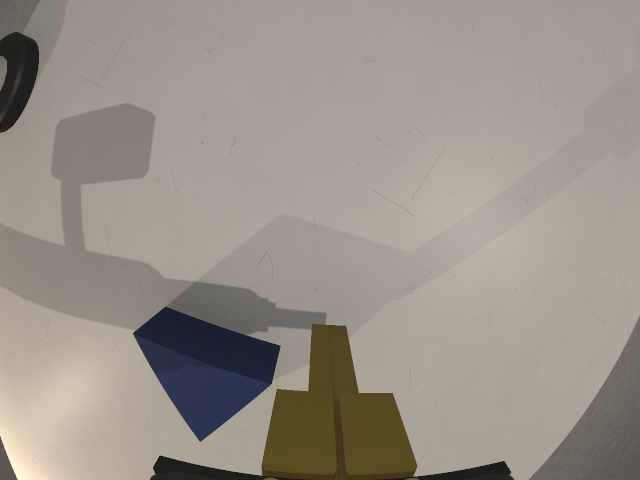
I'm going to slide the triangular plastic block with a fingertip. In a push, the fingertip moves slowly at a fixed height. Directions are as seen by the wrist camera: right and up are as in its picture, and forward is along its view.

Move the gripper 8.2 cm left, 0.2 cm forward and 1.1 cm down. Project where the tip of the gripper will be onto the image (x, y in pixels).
(191, 343)

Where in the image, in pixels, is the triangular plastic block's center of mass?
(209, 371)

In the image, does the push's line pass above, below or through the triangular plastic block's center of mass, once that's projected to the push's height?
Above it

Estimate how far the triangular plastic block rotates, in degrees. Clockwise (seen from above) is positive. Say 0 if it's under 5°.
-14
